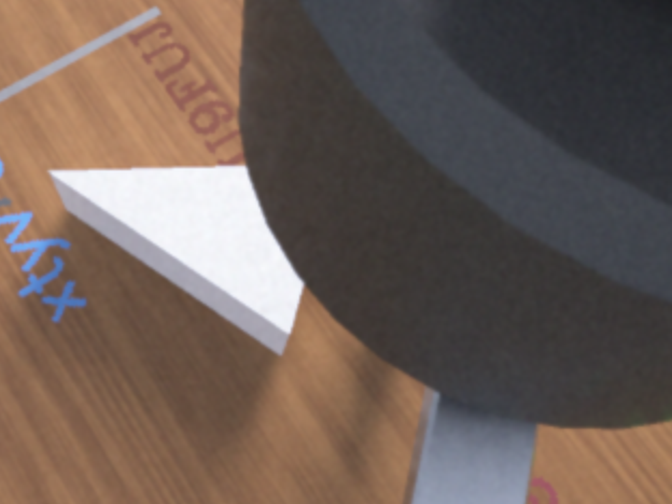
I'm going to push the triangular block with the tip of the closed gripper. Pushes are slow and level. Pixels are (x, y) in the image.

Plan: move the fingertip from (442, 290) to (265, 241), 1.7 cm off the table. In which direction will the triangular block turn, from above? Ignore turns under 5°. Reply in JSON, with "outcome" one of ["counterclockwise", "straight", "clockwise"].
{"outcome": "straight"}
